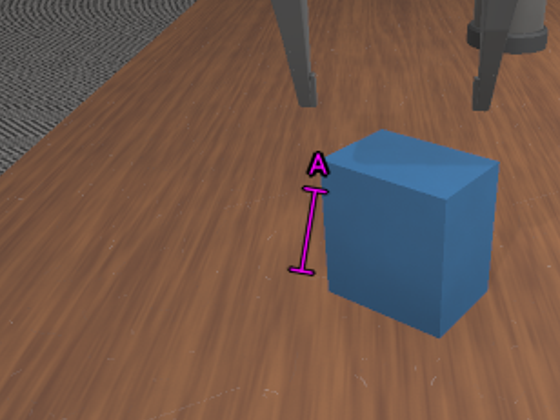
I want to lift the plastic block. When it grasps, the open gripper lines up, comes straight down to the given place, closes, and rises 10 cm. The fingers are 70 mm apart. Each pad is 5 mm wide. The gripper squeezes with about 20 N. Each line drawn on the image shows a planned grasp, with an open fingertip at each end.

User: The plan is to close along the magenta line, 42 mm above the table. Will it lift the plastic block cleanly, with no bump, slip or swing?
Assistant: No.
